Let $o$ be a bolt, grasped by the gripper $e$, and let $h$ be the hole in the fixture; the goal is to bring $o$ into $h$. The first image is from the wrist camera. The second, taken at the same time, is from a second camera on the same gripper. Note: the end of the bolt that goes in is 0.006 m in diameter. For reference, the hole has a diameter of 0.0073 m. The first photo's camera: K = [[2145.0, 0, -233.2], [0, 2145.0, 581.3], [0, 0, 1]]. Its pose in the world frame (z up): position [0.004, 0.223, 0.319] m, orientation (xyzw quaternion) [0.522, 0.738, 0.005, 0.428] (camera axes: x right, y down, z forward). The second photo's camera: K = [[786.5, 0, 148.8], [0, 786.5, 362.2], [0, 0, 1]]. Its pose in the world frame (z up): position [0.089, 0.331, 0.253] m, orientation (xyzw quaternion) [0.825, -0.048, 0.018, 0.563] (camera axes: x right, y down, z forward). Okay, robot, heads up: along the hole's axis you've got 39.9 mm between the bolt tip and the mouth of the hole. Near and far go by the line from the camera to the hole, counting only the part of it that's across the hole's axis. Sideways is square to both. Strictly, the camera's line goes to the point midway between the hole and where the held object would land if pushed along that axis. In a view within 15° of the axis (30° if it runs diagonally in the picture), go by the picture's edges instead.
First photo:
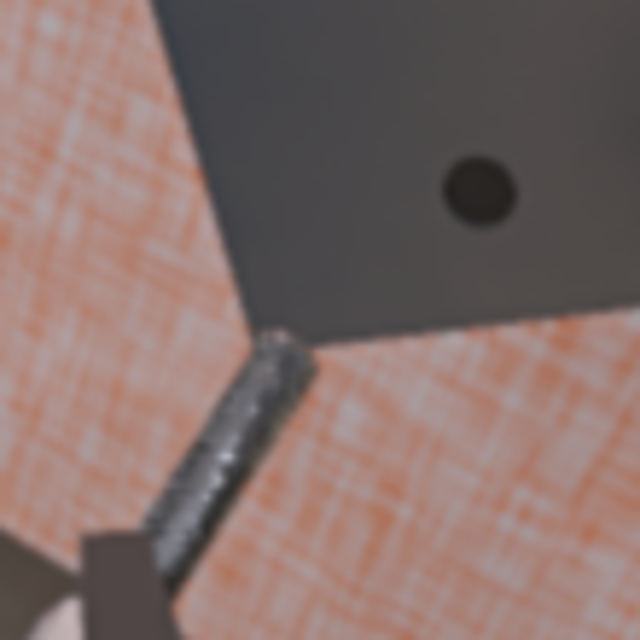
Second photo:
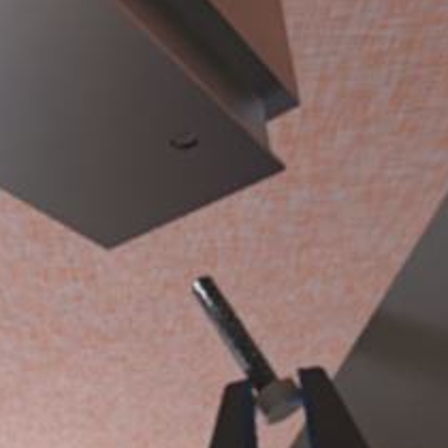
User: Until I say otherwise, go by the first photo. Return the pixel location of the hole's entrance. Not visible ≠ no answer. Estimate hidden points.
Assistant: (479, 192)
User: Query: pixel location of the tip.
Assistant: (288, 357)
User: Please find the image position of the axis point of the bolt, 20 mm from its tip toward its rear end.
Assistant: (173, 538)
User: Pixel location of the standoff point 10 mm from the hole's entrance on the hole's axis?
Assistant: (434, 229)
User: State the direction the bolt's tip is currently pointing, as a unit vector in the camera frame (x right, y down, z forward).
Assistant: [0.54, -0.75, 0.38]
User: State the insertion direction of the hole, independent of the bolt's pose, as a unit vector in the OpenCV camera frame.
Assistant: [0.63, -0.45, 0.63]
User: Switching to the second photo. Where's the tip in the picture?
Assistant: (200, 283)
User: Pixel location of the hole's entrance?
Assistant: (184, 140)
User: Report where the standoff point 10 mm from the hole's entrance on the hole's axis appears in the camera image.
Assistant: (188, 174)
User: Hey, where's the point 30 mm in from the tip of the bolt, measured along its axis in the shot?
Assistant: (269, 388)
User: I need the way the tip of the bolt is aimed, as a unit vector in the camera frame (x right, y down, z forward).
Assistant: [-0.46, -0.78, 0.42]
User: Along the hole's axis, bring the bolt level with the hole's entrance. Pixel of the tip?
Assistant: (183, 138)
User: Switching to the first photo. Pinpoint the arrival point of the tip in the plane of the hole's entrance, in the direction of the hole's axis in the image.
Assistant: (488, 192)
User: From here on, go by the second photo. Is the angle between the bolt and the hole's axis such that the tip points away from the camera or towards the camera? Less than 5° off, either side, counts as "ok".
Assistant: ok
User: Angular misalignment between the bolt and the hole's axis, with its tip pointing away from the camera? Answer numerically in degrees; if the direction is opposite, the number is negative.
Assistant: 3.9
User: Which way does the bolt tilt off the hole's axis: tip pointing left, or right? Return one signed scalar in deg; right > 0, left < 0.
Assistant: -22.9
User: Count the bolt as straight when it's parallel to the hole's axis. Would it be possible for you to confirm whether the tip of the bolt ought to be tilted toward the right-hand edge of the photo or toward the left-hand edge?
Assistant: It ought to be tilted toward the right-hand edge.
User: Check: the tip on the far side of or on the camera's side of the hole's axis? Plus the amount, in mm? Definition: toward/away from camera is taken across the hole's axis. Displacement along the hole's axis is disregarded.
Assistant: camera's side, 0.8 mm
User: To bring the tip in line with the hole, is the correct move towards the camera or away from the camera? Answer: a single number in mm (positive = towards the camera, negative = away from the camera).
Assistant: -0.8
